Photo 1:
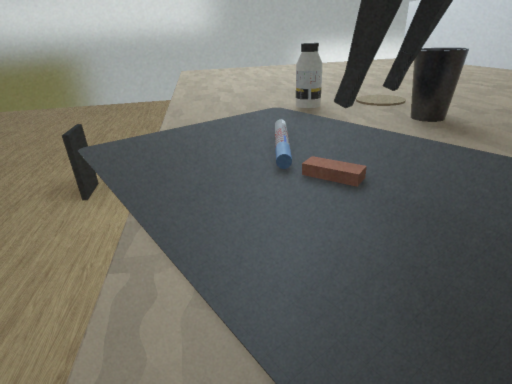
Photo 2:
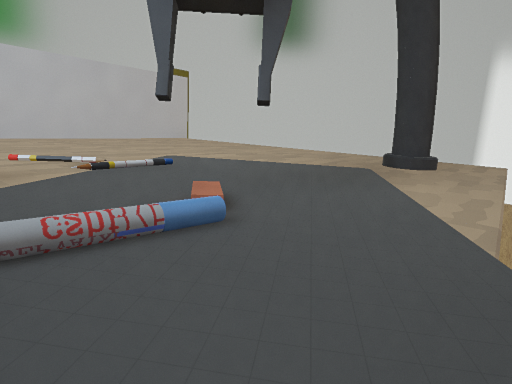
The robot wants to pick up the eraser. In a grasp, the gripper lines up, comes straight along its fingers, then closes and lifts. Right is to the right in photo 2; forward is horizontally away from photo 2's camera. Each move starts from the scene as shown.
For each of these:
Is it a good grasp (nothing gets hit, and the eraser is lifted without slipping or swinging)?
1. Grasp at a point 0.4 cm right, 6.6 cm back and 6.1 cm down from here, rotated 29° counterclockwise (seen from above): No
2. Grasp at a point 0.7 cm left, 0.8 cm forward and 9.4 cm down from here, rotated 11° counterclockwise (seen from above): No
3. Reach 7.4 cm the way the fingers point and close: Yes
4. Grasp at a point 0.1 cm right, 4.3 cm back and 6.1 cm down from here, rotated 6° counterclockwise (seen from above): No
